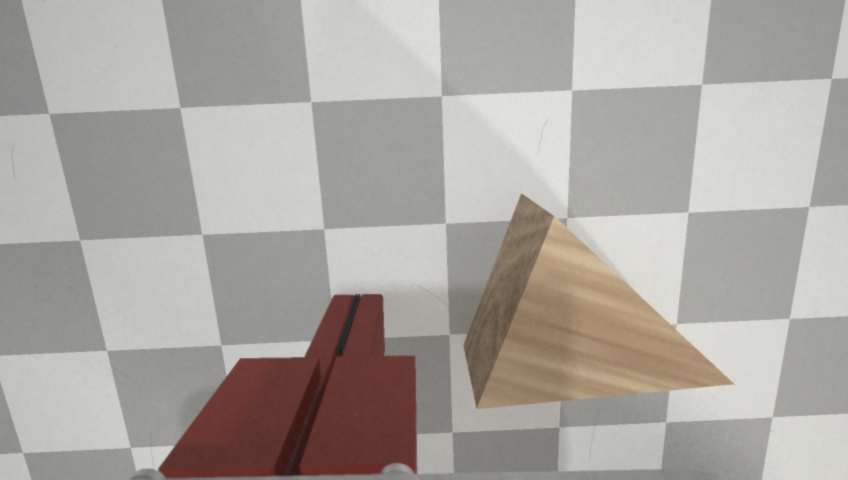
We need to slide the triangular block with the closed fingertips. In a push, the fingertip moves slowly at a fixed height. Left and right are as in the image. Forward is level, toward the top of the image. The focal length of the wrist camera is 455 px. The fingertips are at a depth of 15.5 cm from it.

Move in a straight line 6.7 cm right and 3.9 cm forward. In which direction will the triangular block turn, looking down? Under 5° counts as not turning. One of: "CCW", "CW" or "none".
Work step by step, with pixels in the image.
The push goes from (359, 323) to (563, 210).
In the image, it goes mostly right.
The center of mass is at (567, 312). Projected to the push's height, it's at (562, 306).
The push's line passes above the center of mass.
Pushing right, above the center of mass, turns it clockwise.
Answer: CW
